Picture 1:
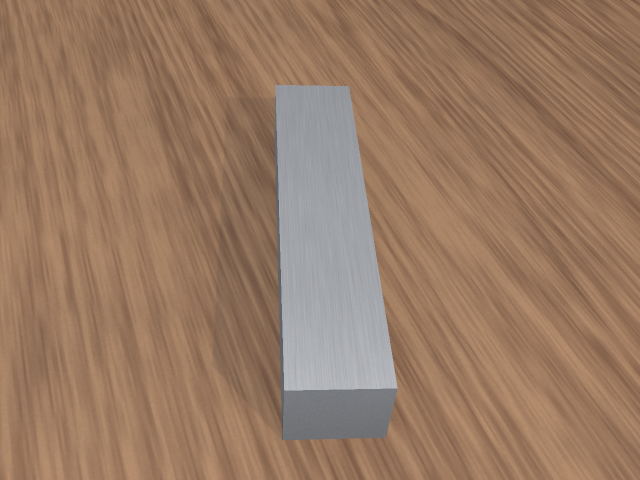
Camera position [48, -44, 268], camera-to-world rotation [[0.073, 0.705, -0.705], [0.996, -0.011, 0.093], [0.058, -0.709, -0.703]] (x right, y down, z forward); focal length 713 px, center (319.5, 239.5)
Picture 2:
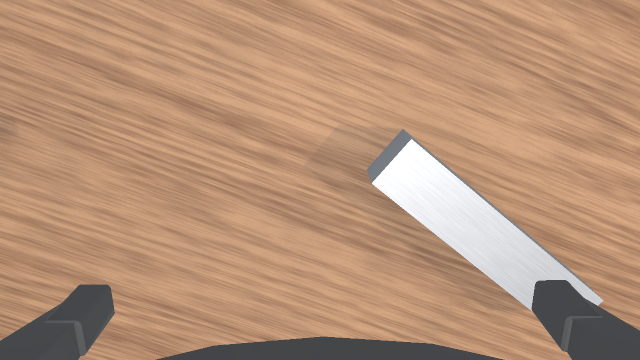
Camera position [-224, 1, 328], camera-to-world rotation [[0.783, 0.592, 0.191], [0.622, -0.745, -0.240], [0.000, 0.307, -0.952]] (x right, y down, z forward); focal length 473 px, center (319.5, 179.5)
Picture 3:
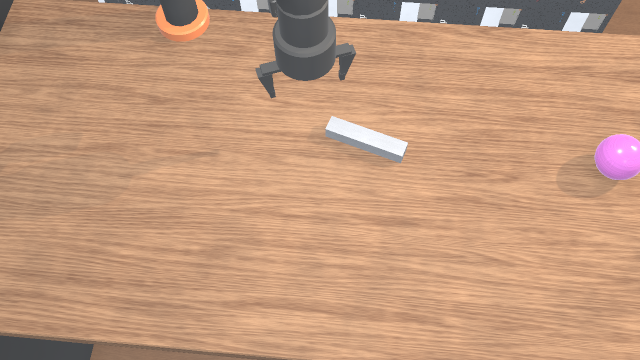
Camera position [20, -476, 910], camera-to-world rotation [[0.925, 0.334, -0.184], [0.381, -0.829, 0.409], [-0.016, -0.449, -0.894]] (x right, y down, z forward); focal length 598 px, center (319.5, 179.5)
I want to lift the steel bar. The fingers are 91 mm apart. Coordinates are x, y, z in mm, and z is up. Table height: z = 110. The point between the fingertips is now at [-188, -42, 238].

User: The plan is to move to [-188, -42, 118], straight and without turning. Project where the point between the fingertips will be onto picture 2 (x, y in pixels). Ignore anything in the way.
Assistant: [321, 155]

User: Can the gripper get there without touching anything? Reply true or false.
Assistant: false

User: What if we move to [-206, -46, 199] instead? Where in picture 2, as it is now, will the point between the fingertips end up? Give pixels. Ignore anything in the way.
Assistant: [266, 198]

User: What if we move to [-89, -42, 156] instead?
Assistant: [505, 320]
